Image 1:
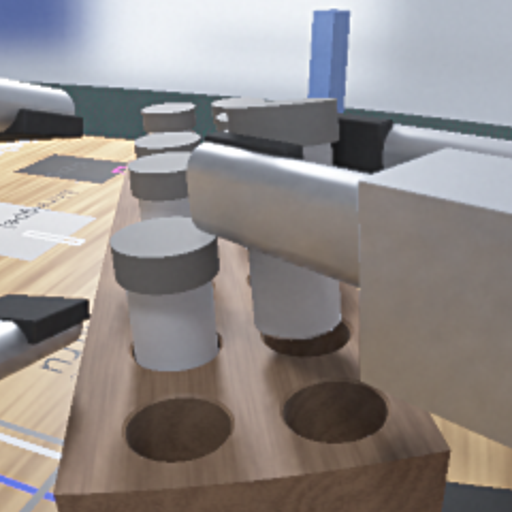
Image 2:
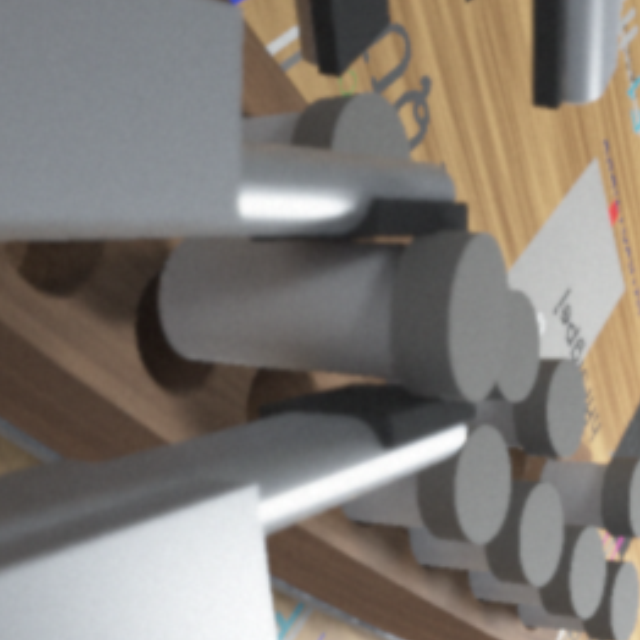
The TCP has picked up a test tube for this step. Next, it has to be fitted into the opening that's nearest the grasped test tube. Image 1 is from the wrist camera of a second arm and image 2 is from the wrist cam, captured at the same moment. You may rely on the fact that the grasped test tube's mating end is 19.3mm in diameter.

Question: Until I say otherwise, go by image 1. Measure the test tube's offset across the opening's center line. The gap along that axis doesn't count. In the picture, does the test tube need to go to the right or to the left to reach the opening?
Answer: It needs to go to the right.

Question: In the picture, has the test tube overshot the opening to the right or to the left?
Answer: It has overshot to the left.

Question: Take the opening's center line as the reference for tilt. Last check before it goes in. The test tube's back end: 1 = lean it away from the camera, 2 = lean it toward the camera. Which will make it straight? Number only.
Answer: 2

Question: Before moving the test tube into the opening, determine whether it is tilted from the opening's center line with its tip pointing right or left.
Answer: right

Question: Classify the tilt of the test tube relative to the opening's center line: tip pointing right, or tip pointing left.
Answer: right

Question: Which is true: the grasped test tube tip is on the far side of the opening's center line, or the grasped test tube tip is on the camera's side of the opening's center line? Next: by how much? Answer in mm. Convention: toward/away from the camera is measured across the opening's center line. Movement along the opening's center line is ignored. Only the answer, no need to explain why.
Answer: 5.7 mm to the camera's side
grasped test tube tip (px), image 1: (297, 324)
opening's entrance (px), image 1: (306, 332)
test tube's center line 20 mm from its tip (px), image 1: (291, 237)
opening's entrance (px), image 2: (183, 328)
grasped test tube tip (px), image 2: (193, 295)
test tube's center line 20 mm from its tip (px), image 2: (299, 303)
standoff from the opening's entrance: 5.4 mm
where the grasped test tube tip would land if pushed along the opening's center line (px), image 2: (169, 295)
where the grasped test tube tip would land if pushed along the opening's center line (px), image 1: (298, 345)

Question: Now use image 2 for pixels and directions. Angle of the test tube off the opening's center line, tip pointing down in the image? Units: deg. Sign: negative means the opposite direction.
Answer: -3
